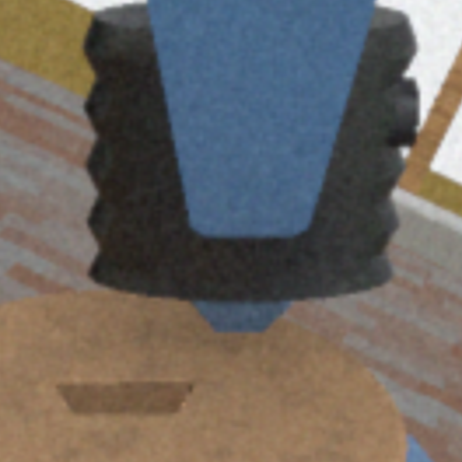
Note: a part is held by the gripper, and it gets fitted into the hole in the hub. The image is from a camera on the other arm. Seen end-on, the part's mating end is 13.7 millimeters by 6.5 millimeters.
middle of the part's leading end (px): (239, 324)
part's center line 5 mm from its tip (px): (241, 282)
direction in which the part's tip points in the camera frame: [-0.01, 0.83, 0.55]
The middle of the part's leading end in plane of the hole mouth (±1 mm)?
no
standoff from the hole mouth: 3 mm
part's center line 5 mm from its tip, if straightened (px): (241, 282)
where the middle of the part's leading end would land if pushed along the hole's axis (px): (238, 350)
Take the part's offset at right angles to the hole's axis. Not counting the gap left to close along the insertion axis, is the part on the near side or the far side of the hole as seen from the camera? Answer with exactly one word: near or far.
far
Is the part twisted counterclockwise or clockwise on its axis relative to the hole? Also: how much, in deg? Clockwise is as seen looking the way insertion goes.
0°
